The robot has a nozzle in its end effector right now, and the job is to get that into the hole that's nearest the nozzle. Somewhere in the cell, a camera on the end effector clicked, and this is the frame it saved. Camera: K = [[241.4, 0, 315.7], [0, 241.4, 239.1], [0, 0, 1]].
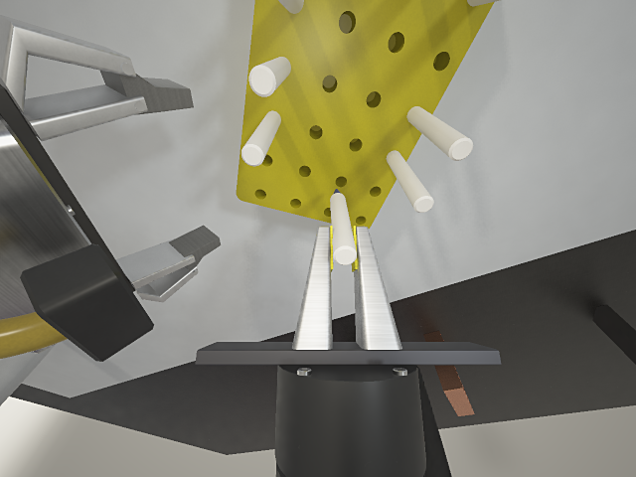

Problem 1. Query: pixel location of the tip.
(336, 189)
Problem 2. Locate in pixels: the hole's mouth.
(341, 181)
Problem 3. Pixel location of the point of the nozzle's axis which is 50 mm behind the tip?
(340, 219)
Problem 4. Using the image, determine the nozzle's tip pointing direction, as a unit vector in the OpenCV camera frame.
[0.03, -0.51, 0.86]
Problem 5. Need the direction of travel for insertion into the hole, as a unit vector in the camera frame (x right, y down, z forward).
[0.01, -0.63, 0.77]
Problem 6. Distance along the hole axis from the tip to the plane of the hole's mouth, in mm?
12.8 mm
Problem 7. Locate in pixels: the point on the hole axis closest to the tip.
(342, 189)
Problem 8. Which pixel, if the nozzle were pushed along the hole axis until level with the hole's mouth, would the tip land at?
(335, 181)
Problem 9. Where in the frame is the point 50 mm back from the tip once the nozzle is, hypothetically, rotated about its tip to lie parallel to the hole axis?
(341, 231)
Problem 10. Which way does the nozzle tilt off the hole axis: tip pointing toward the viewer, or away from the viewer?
away
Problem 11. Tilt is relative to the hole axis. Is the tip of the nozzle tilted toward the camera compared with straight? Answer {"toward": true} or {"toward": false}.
{"toward": false}
